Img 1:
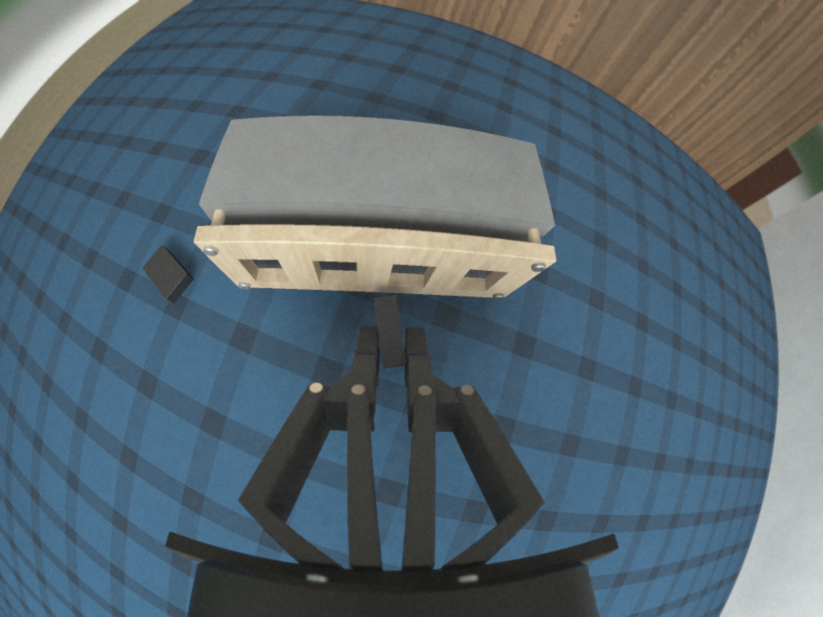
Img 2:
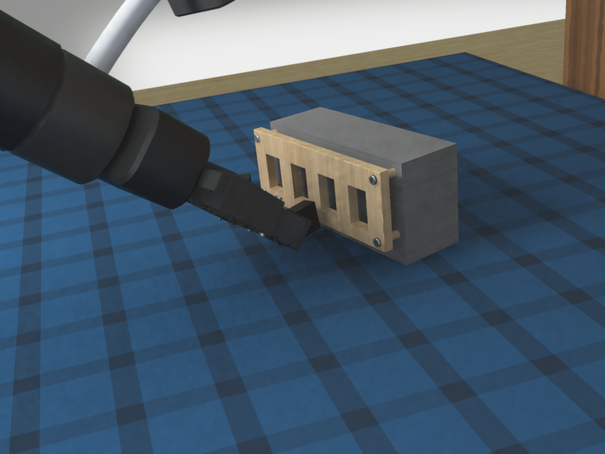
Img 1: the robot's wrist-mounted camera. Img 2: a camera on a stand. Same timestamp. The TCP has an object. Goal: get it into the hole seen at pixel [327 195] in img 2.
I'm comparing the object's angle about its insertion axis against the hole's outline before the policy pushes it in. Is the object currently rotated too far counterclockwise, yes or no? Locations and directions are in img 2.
Yes.
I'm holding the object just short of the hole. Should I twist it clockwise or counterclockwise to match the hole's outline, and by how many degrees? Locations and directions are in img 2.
Clockwise, 6 degrees.
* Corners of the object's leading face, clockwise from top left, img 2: [305, 200], [314, 201], [320, 226], [311, 225]
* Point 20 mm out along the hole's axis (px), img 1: [410, 322]
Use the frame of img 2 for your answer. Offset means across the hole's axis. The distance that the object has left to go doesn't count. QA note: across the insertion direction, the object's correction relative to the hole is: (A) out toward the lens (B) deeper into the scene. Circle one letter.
A
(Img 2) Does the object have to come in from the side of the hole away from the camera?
Yes
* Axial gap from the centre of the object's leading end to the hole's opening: 6.5 mm
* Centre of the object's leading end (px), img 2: [312, 213]
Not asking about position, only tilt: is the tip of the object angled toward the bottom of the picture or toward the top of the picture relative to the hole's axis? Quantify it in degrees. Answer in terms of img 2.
7 degrees up
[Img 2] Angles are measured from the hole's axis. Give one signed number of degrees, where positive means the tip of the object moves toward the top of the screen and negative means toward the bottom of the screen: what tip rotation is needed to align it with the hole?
-7
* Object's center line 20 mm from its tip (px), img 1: [391, 342]
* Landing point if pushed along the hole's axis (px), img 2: [320, 210]
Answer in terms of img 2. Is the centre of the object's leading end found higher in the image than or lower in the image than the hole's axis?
Lower
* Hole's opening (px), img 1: [409, 277]
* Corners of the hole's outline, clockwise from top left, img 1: [392, 264], [437, 266], [423, 288], [386, 286]
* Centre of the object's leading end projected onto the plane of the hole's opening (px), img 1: [385, 286]
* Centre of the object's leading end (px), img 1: [385, 299]
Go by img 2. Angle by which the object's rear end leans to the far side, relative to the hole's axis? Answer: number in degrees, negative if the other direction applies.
-6
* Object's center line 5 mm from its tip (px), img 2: [307, 216]
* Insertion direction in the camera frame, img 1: [0.00, -0.97, 0.26]
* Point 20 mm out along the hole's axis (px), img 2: [302, 204]
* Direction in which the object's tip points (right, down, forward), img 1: [-0.15, -0.97, 0.17]
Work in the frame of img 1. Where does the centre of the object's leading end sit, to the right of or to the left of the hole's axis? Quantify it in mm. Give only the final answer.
10.9 mm left
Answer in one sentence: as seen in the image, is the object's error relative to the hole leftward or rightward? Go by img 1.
Its error is leftward.
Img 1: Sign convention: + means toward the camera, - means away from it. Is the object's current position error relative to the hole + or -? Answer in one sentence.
The error is -.
